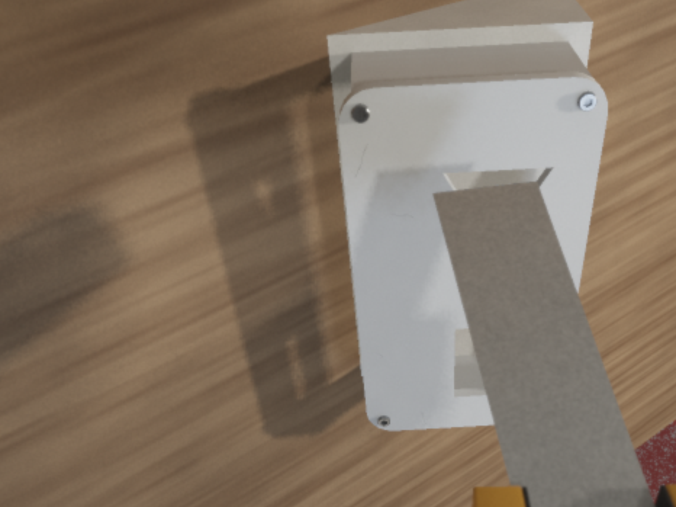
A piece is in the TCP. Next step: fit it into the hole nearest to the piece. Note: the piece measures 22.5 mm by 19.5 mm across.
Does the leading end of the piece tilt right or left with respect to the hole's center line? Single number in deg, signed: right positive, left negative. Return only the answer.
-2
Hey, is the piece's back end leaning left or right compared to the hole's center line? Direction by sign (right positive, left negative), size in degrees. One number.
+2
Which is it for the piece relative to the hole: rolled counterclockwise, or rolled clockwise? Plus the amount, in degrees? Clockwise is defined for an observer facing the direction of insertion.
2° clockwise
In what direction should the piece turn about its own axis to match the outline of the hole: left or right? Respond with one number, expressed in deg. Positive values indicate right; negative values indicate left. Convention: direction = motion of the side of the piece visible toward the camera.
-2
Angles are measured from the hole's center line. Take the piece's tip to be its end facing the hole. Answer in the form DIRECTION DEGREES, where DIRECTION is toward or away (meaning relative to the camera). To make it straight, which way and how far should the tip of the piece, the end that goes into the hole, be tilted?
away 21
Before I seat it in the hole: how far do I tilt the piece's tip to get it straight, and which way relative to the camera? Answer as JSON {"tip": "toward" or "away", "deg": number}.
{"tip": "away", "deg": 21}
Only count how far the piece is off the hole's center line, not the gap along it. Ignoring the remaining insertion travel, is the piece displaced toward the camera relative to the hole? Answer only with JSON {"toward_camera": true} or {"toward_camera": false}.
{"toward_camera": true}
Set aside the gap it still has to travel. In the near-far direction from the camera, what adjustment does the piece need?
Move it farther from the camera.
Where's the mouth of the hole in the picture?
[496, 199]
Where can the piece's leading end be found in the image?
[479, 204]
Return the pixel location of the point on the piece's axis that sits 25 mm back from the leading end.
[508, 298]
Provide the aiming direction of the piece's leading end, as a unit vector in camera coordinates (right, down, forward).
[-0.18, -0.87, 0.46]
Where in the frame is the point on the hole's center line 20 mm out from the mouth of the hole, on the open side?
[508, 241]
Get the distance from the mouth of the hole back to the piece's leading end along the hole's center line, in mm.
26
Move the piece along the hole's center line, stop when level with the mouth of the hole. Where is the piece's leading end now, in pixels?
[466, 152]
